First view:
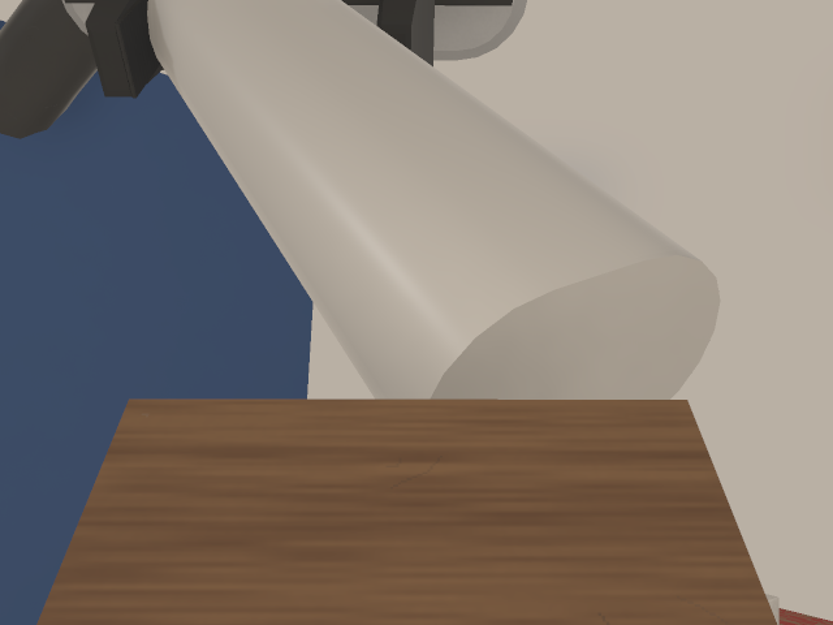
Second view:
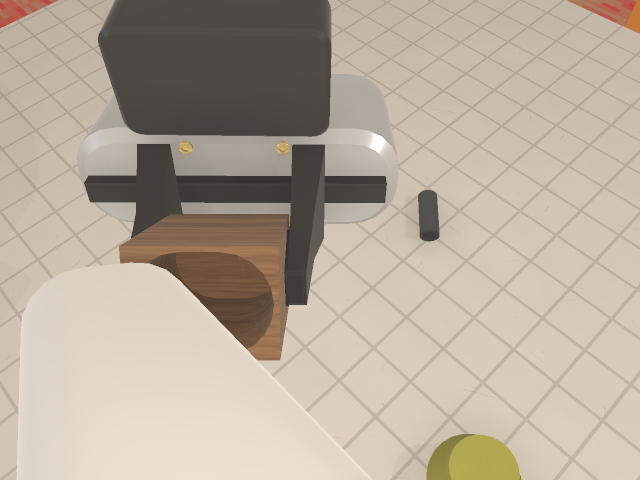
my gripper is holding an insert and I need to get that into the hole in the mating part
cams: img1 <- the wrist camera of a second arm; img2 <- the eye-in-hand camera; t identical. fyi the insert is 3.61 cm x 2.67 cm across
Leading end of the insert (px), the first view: (578, 383)
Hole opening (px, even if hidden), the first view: (408, 525)
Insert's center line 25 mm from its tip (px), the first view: (455, 254)
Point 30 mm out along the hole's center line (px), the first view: (409, 302)
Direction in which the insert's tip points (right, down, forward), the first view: [0.45, 0.57, -0.69]
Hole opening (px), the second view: (201, 304)
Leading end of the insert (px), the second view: (111, 322)
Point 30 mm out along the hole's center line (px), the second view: (171, 351)
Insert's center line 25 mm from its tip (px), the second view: (129, 364)
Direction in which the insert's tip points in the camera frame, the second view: [-0.45, -0.18, 0.87]
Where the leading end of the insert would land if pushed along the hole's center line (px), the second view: (134, 301)
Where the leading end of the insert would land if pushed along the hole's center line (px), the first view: (612, 519)
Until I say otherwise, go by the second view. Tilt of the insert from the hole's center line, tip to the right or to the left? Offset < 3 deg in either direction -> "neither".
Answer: Left
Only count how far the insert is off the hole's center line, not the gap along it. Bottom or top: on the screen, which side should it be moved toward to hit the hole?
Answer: bottom
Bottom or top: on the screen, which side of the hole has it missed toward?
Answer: top
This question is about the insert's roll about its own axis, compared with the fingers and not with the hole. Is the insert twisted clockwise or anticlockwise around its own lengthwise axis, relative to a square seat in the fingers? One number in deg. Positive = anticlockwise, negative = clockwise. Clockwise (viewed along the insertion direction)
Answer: 0
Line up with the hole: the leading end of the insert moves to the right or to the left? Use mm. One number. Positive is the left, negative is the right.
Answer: -16.8
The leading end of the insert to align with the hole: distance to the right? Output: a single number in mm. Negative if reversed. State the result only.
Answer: 16.8
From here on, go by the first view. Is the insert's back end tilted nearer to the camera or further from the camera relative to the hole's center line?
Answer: Nearer
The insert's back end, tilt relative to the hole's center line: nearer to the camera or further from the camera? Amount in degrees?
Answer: 5 deg nearer
